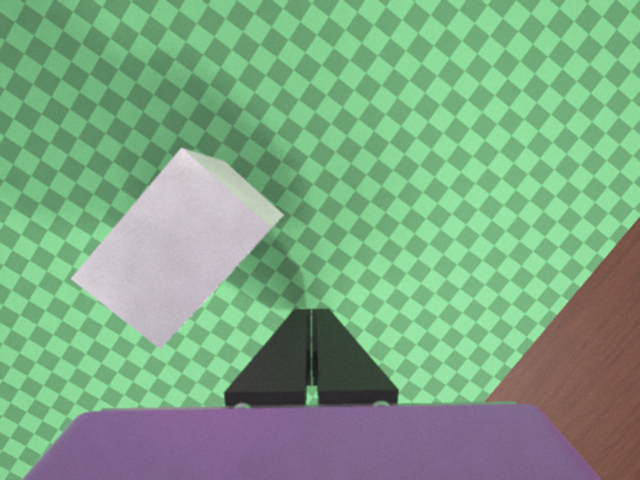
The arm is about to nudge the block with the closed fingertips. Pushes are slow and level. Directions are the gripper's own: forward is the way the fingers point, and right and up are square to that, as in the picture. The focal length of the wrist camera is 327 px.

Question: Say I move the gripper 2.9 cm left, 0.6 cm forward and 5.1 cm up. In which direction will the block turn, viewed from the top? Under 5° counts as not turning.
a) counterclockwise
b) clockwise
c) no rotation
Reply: a

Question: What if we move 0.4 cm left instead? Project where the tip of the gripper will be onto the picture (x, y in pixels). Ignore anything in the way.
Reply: (302, 323)
